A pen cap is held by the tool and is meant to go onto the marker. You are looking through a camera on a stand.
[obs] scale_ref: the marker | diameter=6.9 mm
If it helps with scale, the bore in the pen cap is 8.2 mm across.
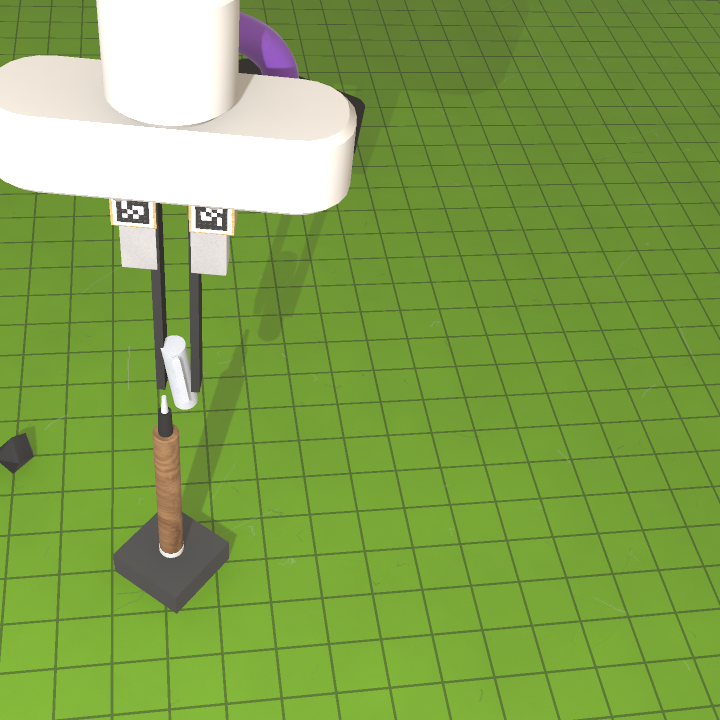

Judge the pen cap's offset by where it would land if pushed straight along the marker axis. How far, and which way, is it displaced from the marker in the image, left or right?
9.7 mm right
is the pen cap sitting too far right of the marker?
yes
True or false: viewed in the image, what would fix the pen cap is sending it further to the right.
False
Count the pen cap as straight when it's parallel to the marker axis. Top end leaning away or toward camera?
toward
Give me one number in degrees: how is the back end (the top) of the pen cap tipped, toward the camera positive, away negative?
+7°
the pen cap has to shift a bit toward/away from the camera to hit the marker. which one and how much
away, 4.2 mm
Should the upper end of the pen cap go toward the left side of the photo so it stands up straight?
No
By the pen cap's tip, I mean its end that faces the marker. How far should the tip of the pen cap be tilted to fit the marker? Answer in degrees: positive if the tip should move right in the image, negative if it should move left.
-7°
